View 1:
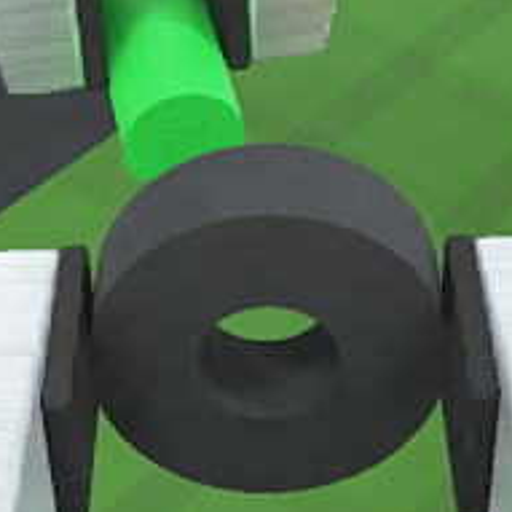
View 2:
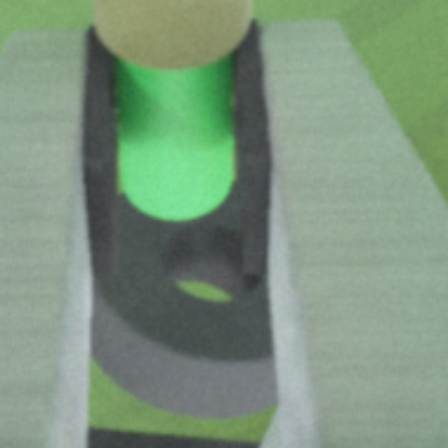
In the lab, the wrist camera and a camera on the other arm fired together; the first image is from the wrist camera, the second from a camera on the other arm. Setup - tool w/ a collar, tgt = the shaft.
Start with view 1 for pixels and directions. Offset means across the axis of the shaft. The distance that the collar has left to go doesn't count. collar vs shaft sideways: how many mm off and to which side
3 mm, right
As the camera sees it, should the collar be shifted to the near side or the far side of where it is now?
the near side
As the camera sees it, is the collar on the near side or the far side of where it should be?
the far side
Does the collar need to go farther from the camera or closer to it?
Closer to the camera, by 2 mm.
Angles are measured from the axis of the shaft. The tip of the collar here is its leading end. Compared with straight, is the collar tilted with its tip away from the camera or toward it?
It's tilted with its tip away from the camera.
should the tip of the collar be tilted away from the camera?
no
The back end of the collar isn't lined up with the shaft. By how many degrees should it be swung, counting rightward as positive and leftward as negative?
+9°
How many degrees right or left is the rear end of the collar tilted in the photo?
9° left.
